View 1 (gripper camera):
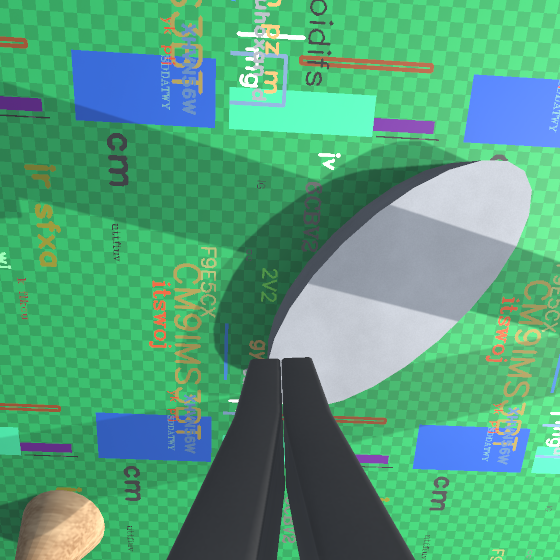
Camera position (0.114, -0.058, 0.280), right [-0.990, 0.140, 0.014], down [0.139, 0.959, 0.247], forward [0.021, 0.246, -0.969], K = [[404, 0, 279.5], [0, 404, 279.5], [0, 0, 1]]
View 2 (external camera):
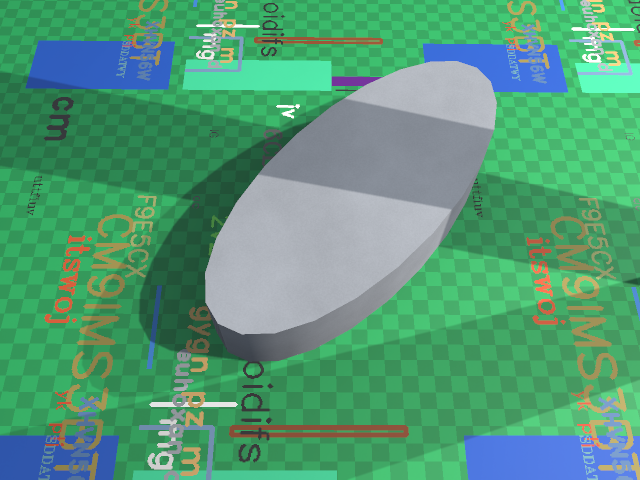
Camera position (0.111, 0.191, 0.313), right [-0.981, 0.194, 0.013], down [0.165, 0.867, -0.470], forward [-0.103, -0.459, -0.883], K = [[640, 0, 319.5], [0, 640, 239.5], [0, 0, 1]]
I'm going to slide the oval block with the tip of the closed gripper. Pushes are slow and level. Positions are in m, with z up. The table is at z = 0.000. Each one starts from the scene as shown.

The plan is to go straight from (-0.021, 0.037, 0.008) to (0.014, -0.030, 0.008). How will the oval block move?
It slides, and turns counterclockwise by about 35° (seen from above).

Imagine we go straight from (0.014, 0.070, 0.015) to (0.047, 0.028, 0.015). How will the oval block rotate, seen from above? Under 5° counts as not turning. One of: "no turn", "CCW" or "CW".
no turn

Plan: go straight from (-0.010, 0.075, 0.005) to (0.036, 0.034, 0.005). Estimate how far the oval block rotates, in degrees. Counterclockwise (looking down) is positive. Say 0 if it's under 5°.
0

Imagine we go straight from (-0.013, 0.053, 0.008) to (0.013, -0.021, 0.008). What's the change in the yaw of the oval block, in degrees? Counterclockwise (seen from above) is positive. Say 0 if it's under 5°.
33
